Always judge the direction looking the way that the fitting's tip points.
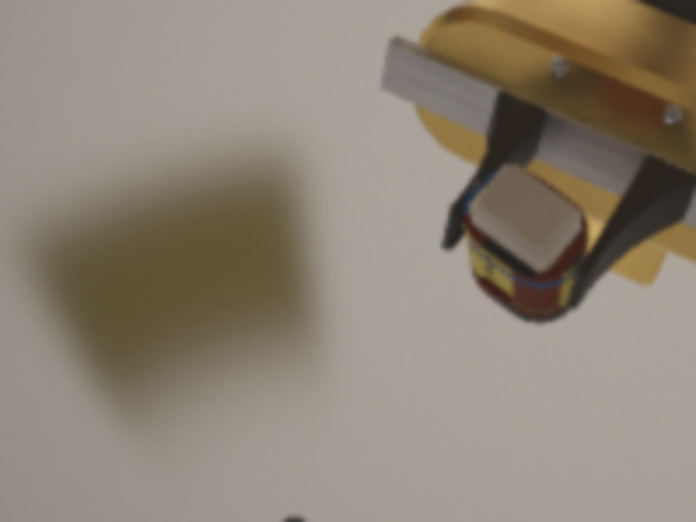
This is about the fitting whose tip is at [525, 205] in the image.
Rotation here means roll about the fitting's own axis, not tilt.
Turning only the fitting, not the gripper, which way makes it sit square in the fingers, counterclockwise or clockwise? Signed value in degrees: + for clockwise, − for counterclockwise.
12
